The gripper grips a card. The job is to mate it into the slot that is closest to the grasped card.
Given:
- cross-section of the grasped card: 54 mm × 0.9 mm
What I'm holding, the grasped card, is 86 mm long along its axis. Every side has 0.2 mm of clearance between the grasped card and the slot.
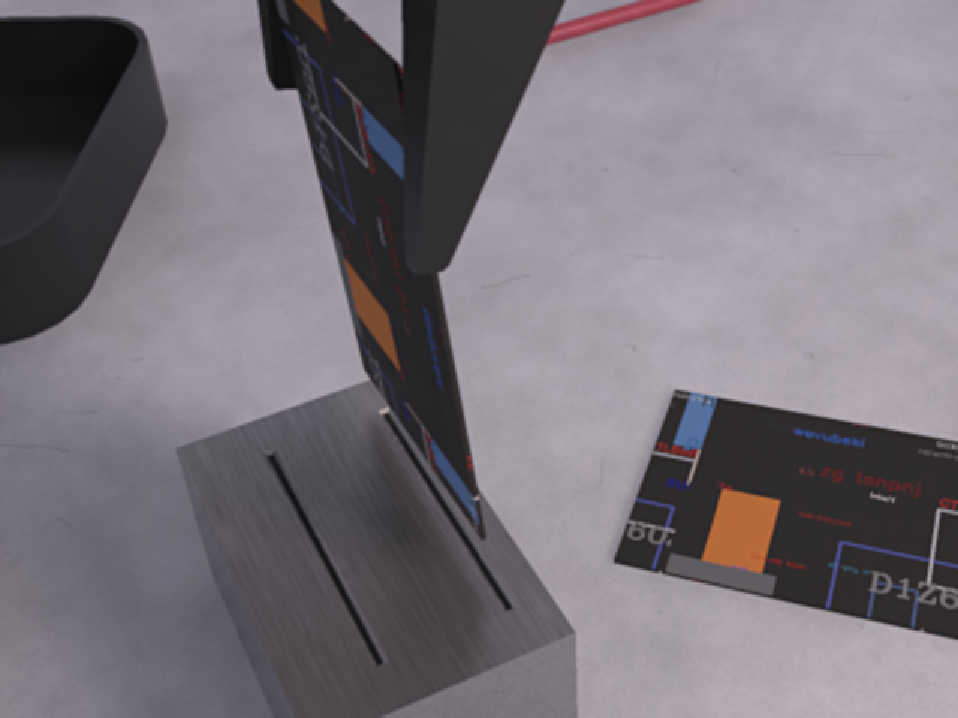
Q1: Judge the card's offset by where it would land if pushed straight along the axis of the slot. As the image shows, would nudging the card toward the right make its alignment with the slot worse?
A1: No
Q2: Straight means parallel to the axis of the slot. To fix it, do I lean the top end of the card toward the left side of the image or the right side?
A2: Right side
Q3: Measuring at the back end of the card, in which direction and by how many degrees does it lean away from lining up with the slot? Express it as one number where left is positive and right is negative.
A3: +4°
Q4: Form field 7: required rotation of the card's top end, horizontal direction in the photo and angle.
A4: Right, 4°
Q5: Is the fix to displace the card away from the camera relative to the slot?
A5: No
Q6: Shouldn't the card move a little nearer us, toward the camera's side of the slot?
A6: Yes
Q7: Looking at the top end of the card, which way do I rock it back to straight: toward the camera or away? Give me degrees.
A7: Toward the camera, 3°
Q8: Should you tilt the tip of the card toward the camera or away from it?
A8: away
